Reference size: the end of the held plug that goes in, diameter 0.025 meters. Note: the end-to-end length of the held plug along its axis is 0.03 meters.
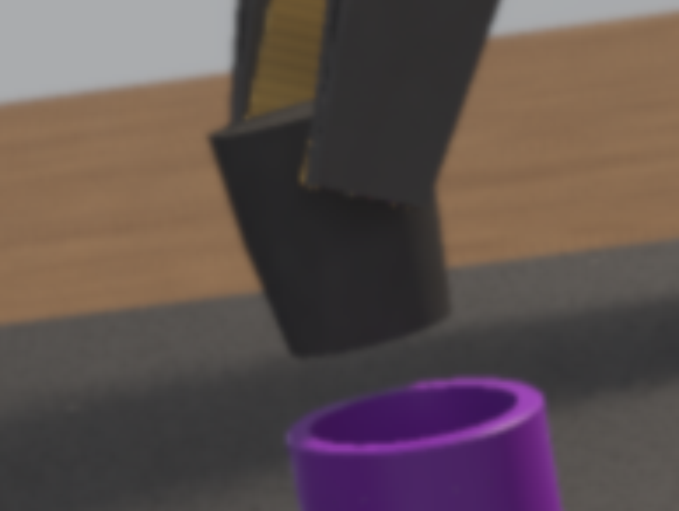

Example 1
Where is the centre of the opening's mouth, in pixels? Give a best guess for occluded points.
(412, 414)
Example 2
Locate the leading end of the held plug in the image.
(370, 332)
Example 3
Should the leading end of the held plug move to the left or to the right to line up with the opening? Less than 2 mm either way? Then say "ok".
right
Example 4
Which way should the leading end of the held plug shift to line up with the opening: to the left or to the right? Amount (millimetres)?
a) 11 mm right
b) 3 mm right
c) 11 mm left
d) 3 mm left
b
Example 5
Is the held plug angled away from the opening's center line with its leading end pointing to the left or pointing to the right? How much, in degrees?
right, 5°
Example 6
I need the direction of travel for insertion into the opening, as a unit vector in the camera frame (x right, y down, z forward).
[0.19, 0.97, 0.14]
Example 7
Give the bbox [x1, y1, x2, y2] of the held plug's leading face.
[290, 308, 452, 357]
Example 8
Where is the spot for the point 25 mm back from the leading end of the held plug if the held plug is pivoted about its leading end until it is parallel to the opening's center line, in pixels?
(336, 139)
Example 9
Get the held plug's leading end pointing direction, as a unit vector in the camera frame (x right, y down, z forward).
[0.27, 0.96, 0.07]
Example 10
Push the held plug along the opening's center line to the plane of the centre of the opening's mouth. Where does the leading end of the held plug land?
(380, 389)
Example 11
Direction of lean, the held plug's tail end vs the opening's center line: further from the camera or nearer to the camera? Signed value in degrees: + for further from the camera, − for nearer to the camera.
+3
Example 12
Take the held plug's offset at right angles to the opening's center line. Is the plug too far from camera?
Yes
